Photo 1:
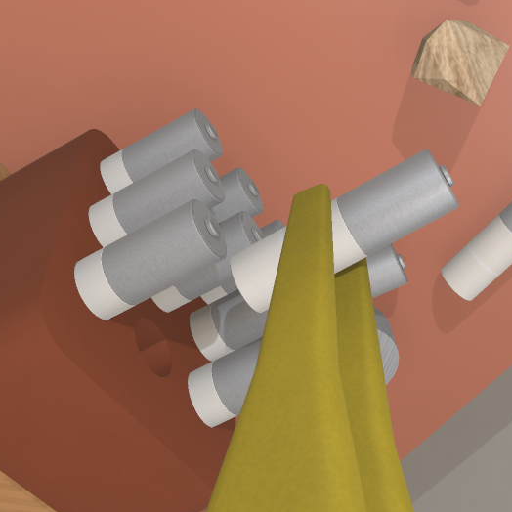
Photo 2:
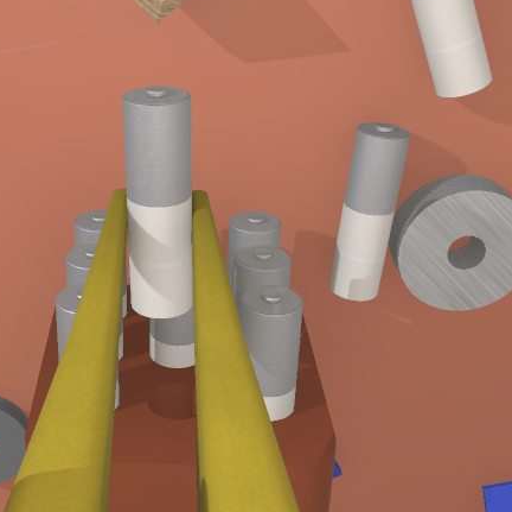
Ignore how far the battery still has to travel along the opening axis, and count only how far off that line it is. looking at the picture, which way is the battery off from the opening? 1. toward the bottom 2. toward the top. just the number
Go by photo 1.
2

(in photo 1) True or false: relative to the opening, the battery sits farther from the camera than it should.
False

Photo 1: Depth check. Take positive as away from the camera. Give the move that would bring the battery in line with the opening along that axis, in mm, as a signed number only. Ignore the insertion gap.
+2.3
